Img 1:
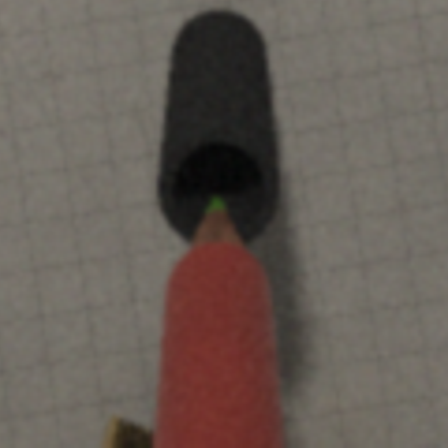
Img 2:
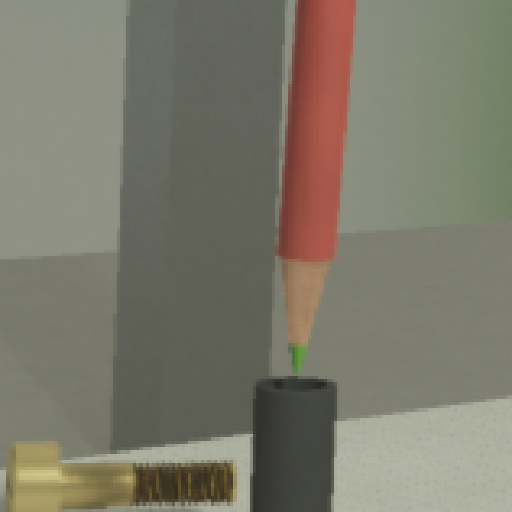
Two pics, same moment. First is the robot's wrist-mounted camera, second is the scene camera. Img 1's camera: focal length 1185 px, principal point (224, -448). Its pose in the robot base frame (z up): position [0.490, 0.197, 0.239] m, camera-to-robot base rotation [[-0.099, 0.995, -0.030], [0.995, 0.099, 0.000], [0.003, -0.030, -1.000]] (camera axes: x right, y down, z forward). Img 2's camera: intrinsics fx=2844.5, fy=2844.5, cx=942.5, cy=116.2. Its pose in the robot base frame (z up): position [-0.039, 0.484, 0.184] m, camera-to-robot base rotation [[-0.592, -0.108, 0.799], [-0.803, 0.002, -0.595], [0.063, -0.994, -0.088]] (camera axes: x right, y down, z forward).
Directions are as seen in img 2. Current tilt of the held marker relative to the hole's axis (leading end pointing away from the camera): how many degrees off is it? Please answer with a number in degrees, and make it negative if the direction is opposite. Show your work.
If it were straight, the held marker would be seen about 79° from end-on
It's seen about 75° from end-on
Its back end leans 79 - 75 = 4° toward the camera, so its leading end points away from the camera
So: 4
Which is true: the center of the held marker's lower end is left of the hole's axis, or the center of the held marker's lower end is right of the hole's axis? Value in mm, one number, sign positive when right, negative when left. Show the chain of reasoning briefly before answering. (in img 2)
Leading end at (296, 372), hole at (296, 384)
Gap along the axis ≈ 2.6 mm
Pushed straight in, it lands at (295, 383)
Its miss has a component of 0.5 px left
Scale that way ≈ 4.32 px/mm
Offset = 0.5 / 4.32 = 0.1 mm
So: -0.1
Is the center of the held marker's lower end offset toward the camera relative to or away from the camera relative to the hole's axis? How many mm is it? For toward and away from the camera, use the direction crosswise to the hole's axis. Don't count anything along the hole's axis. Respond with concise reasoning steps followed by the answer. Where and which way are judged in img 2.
Img 2: leading end at (296, 372), hole at (296, 384)
Img 1: leading end at (216, 203), hole at (218, 189)
Let g be the gap along the axis, d the offset away from img 2's camera, and s the offset to the right in img 2
s ≈ -0.1 mm
In img 2 it looks 2.7 mm out along the axis: 0.98 g + 0.19 d = 2.7
In img 1 it looks 1.9 mm out along the axis: 0.45 g + 0.78 d - 0.44 s = 1.9
Solving: g = 2.6 mm, d = 0.9 mm
So: away, 0.9 mm
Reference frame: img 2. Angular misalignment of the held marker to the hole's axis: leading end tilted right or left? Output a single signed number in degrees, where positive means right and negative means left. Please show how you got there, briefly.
Leading end at (296, 372)
50 mm back along its center line: (312, 166)
If it were straight, that would be at (305, 163)
The difference has a component of 7.8 px right
At about 4.36 px/mm, that's 7.8 / 4.36 = 1.8 mm
Its back end leans asin(1.8 / 50) = 2° that way, so its leading end points left
So: -2
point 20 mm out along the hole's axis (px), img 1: (218, 262)
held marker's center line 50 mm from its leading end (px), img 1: (218, 395)
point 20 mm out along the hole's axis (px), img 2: (299, 300)
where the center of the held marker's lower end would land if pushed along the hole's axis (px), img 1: (216, 194)
